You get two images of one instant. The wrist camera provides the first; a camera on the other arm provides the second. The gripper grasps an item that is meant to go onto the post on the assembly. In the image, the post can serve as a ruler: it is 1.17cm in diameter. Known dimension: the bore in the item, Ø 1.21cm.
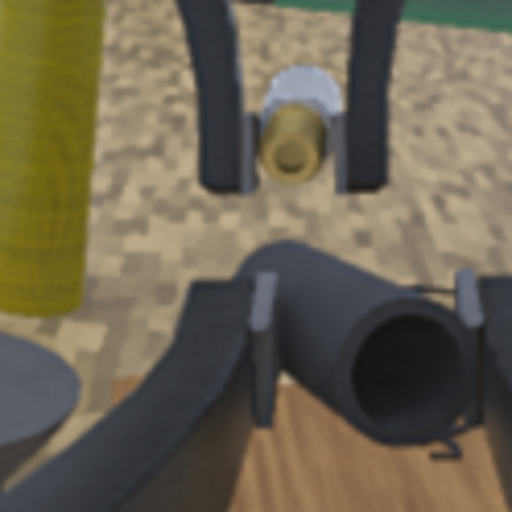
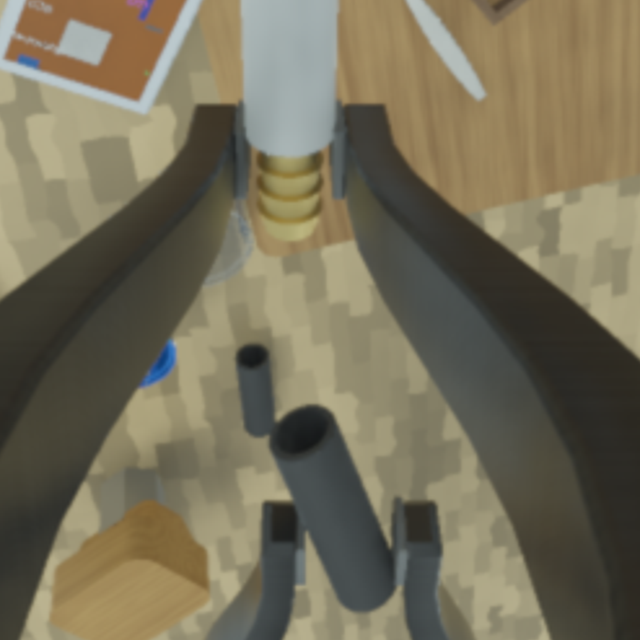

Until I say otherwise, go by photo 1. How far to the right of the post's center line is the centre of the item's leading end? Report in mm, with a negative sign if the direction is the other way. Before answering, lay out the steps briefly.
Leading end at x=284, y=298, post at x=290, y=157
Gap along the axis ≈ 60.3 mm
Pushed straight on, it lands at x=304, y=188
Its miss has a component of 13.7 px to the right
Scale that way ≈ 5.83 px/mm
Offset = 13.7 / 5.83 = 2.3 mm
Answer: 2.3

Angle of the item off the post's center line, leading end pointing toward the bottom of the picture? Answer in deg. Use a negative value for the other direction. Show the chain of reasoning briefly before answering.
Leading end at x=284, y=298
30 mm back along its center line: x=359, y=343
If it were straight, that would be at x=268, y=384
The difference has a component of 34.3 px toward the top of the picture
At about 8.51 px/mm, that's 34.3 / 8.51 = 4.0 mm
Its rear end leans asin(4.0 / 30) = 8° that way, so its leading end points toward the bottom of the picture
Answer: 8

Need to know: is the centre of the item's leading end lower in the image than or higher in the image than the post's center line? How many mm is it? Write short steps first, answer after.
Leading end at x=284, y=298, post at x=290, y=157
Gap along the axis ≈ 60.3 mm
Pushed straight on, it lands at x=304, y=188
Its miss has a component of 30.5 px toward the bottom of the picture
Scale that way ≈ 5.67 px/mm
Offset = 30.5 / 5.67 = 5.4 mm
Answer: 5.4 mm lower

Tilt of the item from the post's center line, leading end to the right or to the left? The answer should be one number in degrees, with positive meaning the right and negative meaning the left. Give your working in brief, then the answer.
Leading end at x=284, y=298
30 mm back along its center line: x=359, y=343
If it were straight, that would be at x=268, y=384
The difference has a component of 90.1 px to the right
At about 9.04 px/mm, that's 90.1 / 9.04 = 10.0 mm
Its rear end leans asin(10.0 / 30) = 19° that way, so its leading end points to the left
Answer: -19
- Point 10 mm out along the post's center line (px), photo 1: x=287, y=171
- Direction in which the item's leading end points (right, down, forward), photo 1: [-0.34, -0.09, 0.93]
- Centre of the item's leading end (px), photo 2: x=301, y=431
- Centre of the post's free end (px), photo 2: x=290, y=223
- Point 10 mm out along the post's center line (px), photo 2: x=290, y=267
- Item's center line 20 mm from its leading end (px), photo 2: x=331, y=499
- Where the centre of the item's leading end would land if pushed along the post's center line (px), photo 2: x=302, y=204
